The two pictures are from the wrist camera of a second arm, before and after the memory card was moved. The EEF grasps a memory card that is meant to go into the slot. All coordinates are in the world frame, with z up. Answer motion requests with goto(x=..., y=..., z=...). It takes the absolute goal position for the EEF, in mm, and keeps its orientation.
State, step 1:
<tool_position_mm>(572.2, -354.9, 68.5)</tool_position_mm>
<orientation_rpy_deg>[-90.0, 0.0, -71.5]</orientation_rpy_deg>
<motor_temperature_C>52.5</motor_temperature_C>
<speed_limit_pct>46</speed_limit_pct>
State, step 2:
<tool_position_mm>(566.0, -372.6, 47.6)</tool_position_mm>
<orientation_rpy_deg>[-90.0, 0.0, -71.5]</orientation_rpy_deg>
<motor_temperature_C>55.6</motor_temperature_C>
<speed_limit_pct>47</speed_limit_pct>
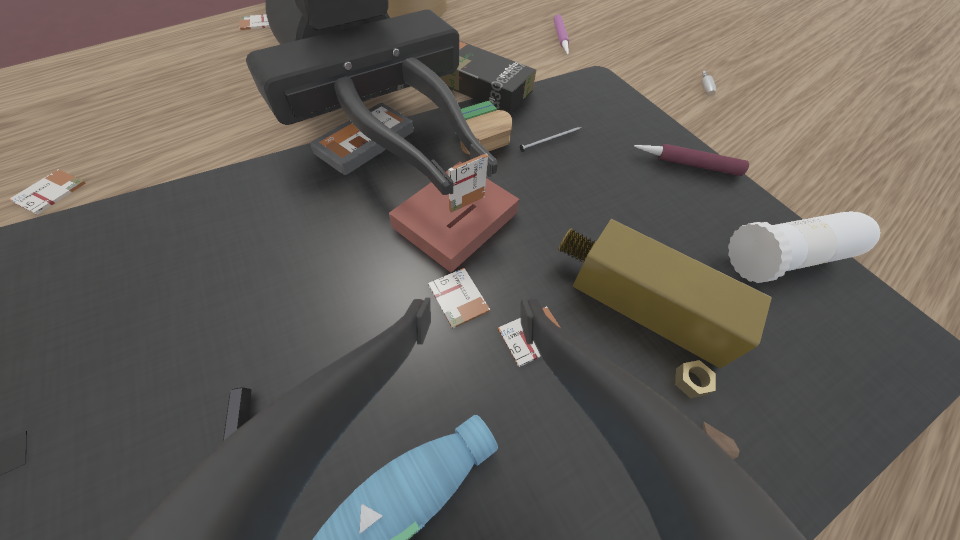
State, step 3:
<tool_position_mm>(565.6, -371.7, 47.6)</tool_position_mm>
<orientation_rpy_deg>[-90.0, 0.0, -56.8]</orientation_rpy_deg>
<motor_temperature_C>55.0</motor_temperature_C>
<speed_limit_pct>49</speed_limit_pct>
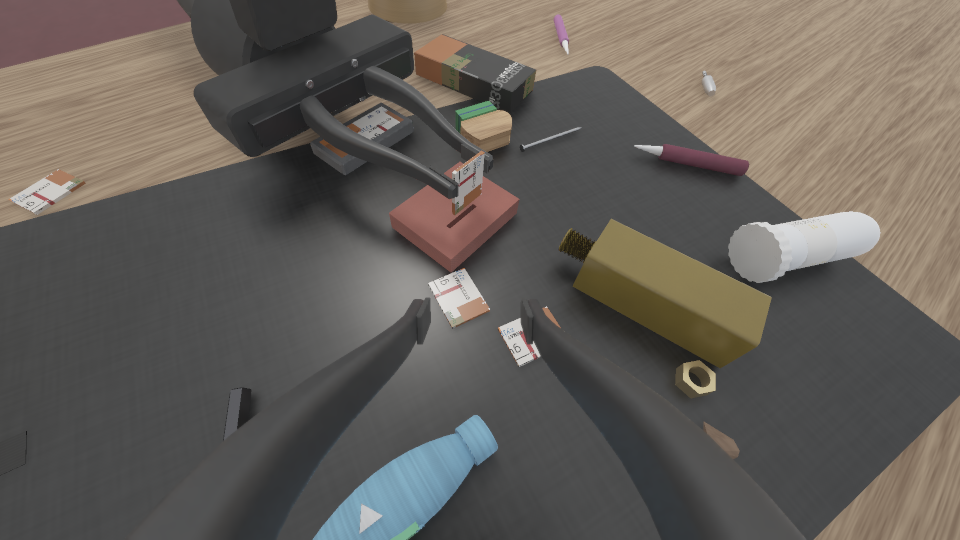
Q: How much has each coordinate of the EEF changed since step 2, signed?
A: (-0.4, 0.9, 0.0)

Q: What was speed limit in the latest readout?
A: 49%

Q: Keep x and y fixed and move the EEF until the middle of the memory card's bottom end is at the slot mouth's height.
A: goto(x=565.6, y=-371.7, z=36.7)

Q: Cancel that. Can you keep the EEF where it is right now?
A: goto(x=565.6, y=-371.7, z=47.6)
